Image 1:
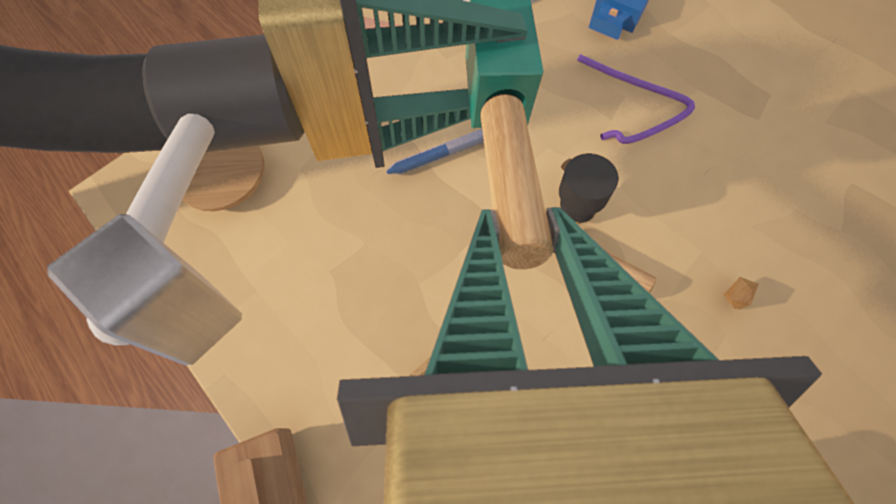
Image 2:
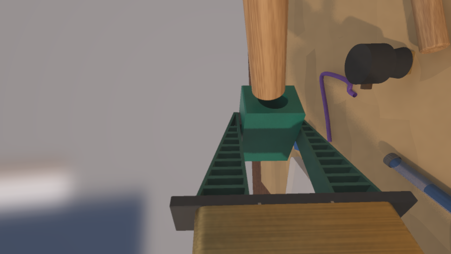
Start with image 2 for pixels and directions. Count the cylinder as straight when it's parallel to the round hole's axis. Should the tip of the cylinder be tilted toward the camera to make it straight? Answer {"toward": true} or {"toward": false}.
{"toward": true}
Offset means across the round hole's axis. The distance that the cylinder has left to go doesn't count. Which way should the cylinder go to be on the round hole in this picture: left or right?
right
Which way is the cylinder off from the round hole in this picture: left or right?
left
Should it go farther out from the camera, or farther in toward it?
Farther out from the camera, 4 mm.
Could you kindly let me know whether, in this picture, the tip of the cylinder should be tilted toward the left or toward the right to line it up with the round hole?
The tip should be tilted toward the left.
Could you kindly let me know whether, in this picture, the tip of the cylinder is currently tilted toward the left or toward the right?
The tip is tilted toward the right.
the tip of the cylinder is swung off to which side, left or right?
right
